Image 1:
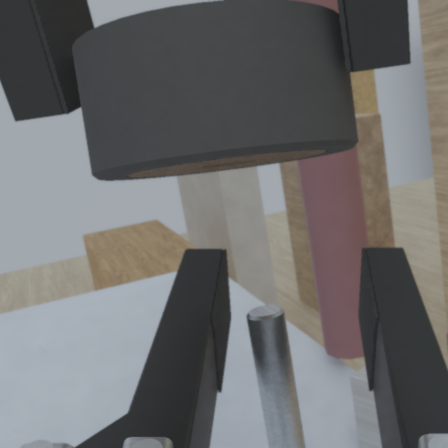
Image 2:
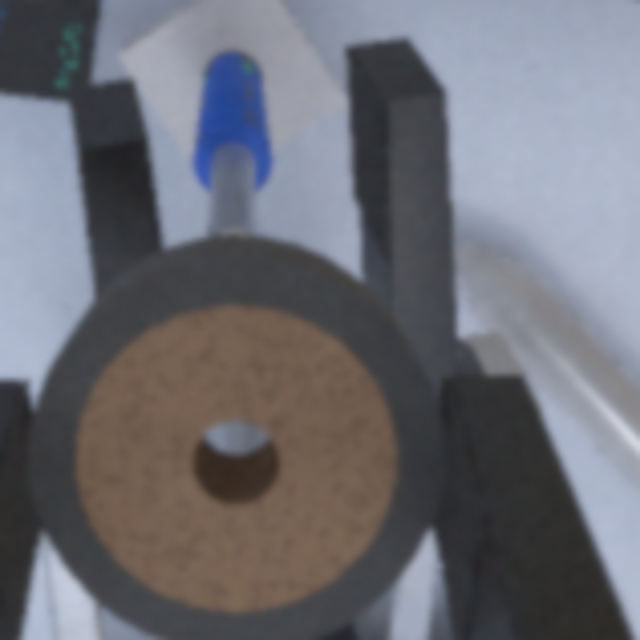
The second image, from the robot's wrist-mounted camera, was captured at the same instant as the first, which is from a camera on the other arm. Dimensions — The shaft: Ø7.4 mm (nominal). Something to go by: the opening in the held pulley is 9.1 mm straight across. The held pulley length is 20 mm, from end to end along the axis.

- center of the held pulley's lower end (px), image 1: (228, 164)
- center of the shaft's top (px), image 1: (264, 310)
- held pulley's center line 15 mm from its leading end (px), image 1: (215, 72)
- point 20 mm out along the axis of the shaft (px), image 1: (248, 209)
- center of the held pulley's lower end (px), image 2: (237, 416)
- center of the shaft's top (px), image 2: (233, 255)
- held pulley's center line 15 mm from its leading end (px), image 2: (236, 450)
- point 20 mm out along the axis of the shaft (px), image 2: (233, 303)
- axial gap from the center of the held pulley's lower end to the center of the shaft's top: 30 mm
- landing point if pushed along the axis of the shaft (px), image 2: (236, 329)
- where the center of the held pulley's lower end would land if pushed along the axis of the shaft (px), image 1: (256, 331)
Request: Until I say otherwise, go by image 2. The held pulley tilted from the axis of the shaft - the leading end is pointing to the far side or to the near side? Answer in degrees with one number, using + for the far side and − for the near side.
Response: 9
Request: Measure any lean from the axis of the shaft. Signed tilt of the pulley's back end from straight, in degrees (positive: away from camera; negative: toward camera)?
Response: -9°
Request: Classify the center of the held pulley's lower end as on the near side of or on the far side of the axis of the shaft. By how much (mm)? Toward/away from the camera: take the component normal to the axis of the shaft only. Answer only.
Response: far side, 11 mm
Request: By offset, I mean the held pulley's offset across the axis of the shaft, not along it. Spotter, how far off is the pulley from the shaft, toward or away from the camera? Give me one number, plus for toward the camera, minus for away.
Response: -11 mm
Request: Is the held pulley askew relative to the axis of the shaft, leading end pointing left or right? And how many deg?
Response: right, 1°
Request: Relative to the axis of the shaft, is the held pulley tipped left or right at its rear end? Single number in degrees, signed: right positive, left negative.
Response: -1
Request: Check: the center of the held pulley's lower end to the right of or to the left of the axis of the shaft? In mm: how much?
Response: 0 mm
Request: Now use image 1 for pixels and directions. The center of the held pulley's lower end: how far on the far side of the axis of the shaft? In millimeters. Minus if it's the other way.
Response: -11
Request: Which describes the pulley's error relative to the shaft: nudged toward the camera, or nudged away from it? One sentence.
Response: It's nudged toward the camera.
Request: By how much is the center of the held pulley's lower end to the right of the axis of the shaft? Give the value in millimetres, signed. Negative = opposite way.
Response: -2
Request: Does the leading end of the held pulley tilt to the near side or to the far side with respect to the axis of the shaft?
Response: near side
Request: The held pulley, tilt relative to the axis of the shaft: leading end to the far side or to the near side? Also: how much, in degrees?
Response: near side, 9°
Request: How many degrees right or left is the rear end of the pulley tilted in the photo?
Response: 2° right.
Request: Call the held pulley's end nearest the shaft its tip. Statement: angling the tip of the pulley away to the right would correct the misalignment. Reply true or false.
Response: true
